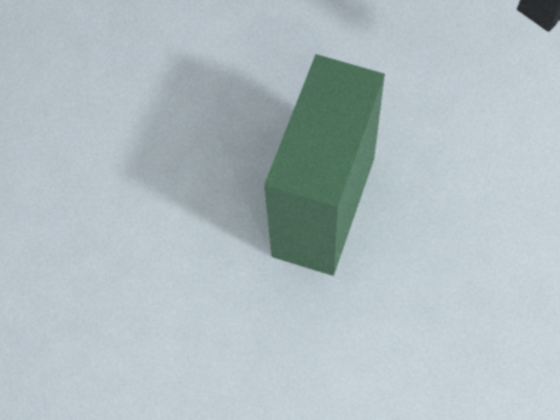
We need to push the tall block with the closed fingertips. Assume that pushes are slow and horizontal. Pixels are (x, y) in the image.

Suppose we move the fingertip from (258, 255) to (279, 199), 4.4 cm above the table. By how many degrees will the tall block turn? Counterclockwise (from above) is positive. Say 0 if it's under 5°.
-12
